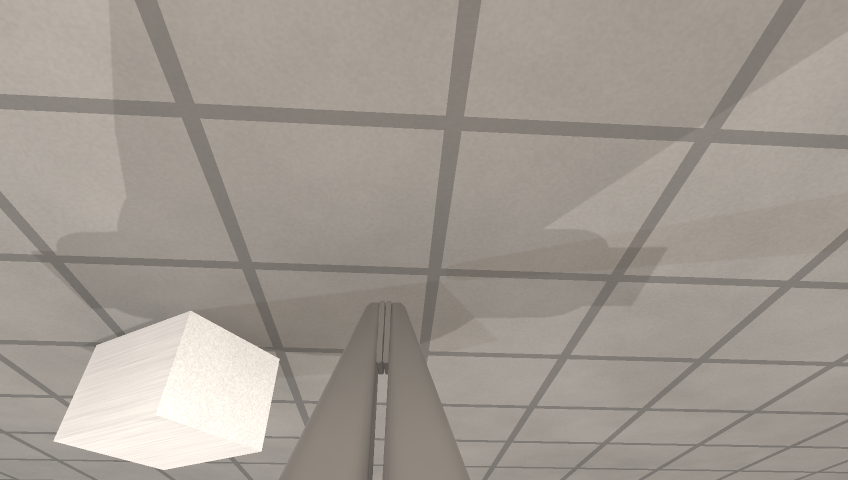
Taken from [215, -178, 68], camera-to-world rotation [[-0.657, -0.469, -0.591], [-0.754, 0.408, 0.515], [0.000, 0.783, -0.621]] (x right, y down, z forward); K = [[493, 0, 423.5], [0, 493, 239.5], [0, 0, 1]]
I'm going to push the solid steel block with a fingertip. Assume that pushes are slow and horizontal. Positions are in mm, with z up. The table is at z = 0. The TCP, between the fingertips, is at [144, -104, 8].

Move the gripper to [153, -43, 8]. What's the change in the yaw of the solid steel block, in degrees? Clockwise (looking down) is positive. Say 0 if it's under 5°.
0
